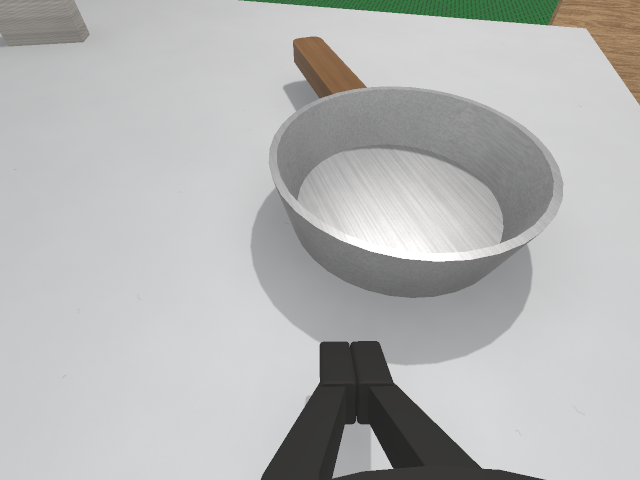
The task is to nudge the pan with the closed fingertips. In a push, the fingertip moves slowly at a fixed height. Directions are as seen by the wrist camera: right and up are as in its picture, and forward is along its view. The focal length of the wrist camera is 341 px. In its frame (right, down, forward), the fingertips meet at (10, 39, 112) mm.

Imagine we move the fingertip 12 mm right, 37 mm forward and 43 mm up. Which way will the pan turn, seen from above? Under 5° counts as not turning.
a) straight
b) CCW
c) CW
a

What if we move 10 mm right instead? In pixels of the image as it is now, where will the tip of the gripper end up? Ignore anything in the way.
(379, 359)

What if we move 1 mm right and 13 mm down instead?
(352, 397)

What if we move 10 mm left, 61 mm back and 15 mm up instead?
(318, 400)

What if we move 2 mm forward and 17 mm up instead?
(349, 305)

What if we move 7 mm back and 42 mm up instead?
(351, 231)
